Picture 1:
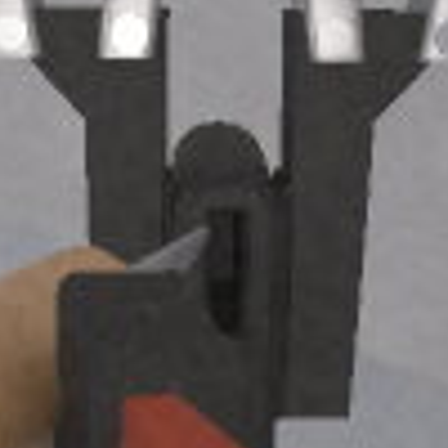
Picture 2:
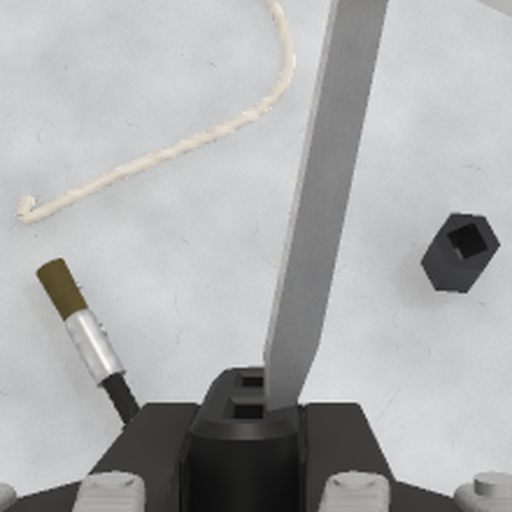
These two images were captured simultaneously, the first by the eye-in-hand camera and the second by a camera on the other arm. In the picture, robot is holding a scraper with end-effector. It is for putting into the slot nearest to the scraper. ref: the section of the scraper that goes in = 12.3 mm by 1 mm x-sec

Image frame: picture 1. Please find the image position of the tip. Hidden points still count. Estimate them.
(191, 261)

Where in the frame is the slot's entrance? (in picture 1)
(226, 276)

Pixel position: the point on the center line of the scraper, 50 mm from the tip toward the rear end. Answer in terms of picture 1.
(104, 317)

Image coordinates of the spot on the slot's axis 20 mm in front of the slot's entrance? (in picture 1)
(231, 312)

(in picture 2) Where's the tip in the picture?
(280, 407)

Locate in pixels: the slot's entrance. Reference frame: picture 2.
(247, 407)

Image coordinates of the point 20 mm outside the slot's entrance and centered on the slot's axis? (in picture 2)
(247, 257)

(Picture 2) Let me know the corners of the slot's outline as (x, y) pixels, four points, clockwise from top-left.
(235, 397), (264, 397), (261, 418), (228, 418)

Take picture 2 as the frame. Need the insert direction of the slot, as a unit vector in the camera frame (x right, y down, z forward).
[0.00, 1.00, 0.07]

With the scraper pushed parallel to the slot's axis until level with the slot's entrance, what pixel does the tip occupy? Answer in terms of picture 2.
(280, 409)

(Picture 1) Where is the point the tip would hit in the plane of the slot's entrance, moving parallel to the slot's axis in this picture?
(191, 260)

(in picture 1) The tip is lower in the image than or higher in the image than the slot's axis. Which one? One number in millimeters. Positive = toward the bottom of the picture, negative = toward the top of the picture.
-1.9

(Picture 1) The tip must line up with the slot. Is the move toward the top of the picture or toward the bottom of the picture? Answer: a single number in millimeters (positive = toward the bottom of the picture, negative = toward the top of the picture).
1.9

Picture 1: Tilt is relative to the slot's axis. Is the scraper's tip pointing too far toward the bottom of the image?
Yes

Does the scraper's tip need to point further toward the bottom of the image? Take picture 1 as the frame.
No

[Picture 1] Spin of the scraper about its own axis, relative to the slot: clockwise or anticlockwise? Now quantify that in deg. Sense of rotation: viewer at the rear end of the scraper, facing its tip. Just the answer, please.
Clockwise, 32 degrees

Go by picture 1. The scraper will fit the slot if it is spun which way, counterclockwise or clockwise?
counterclockwise

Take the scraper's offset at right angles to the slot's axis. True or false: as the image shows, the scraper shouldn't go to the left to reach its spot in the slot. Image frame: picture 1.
True

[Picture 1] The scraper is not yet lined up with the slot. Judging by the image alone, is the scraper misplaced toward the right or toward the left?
Toward the left

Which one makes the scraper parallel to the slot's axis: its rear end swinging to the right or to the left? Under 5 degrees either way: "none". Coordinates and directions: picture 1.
Right

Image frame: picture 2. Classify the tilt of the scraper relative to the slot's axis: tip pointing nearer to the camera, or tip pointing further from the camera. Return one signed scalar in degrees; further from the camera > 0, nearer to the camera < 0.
5

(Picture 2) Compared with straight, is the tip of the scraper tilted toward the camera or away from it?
The tip is tilted 5° away from the camera.
